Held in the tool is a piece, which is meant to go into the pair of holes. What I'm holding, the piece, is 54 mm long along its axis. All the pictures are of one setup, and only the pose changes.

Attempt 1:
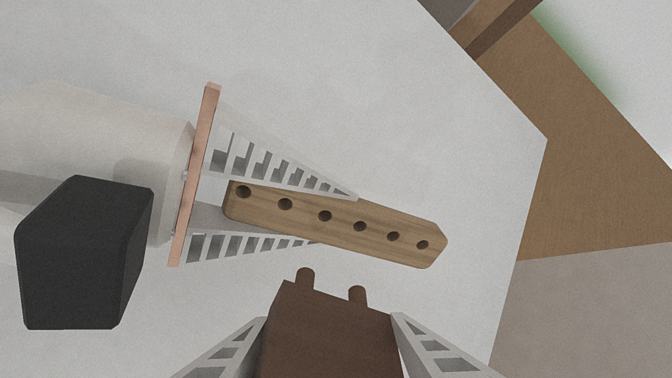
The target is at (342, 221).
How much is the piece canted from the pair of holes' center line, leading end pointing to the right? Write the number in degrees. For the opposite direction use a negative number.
7

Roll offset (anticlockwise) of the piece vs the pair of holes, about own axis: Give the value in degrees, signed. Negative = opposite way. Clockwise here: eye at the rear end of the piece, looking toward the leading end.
0

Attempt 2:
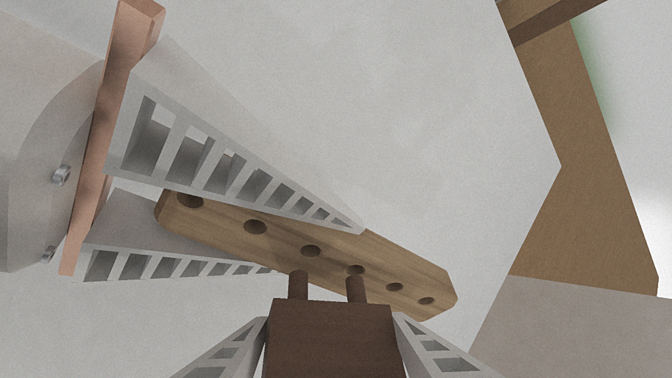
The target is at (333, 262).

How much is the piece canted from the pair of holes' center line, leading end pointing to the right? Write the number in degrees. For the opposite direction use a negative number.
-2

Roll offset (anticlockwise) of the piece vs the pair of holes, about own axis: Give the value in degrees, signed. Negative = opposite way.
22

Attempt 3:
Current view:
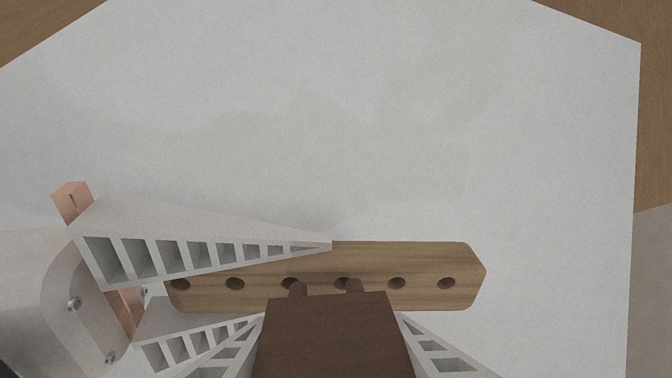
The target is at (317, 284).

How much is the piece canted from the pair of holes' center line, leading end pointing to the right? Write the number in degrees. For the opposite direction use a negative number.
-2

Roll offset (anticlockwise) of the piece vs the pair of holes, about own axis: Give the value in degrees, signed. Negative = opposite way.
3

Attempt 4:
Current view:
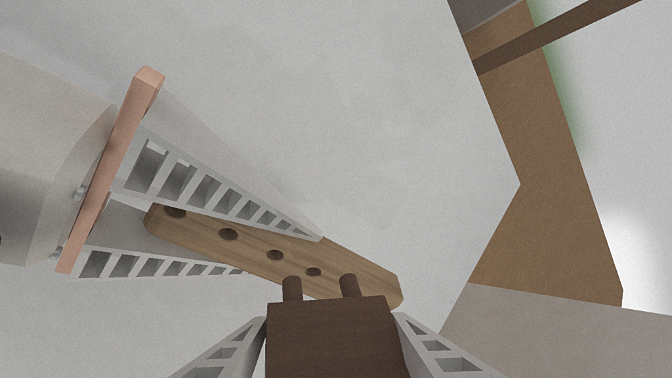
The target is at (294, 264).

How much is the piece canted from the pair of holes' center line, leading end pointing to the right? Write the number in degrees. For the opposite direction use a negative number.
-7

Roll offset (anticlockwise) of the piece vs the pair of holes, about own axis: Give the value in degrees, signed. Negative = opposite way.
30

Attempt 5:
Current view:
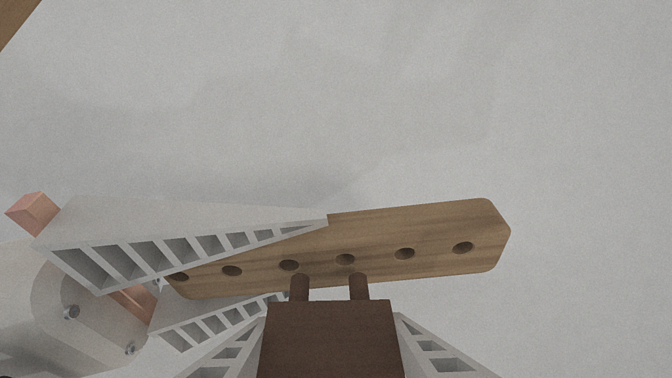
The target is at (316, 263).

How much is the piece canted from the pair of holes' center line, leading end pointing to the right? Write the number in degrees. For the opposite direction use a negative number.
0

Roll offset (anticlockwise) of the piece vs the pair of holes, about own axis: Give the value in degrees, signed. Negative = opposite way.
-8
